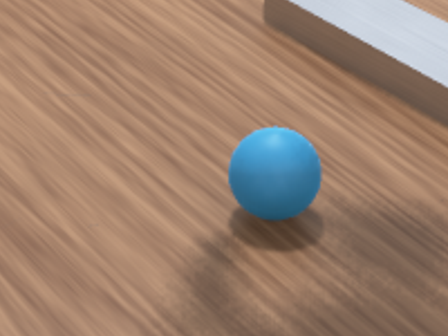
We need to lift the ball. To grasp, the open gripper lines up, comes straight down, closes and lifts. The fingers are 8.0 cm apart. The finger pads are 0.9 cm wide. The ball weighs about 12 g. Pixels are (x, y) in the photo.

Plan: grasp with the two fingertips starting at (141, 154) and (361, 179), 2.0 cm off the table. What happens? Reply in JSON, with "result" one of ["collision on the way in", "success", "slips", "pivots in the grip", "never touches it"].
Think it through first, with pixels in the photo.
Way in: clear.
The fingers overlap it by 1.4 cm from their tips.
Width at the pads: 3.2 cm
Once gripped, the pads press on it about 10° from head-on.
Weight: about 12 g
Center of mass: (274, 173), 0.3 cm horizontally from the middle of where it's gripped
The pads can hold that.
Answer: {"result": "success"}
